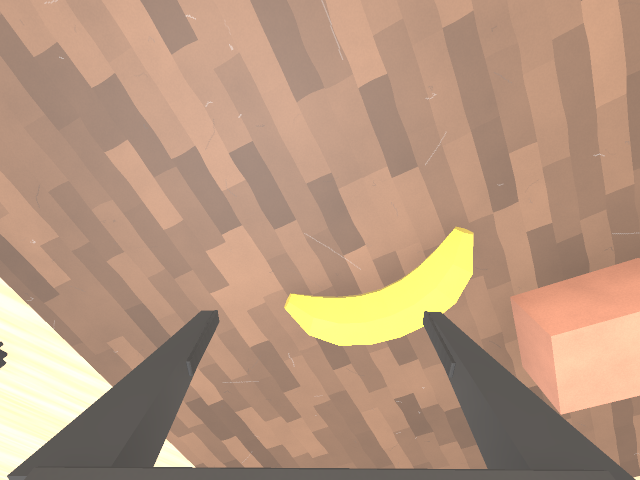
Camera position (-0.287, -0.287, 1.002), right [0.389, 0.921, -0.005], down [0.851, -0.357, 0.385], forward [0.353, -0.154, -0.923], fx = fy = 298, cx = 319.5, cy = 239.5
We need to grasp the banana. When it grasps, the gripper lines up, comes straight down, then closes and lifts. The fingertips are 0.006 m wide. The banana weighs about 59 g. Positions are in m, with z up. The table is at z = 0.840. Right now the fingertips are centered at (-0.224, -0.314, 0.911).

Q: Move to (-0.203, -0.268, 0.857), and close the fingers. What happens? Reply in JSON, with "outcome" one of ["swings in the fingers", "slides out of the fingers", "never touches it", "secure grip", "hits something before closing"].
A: {"outcome": "slides out of the fingers"}

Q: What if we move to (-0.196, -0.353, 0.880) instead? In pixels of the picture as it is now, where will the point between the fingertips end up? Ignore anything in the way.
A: (271, 344)

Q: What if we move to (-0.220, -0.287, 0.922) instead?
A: (400, 320)
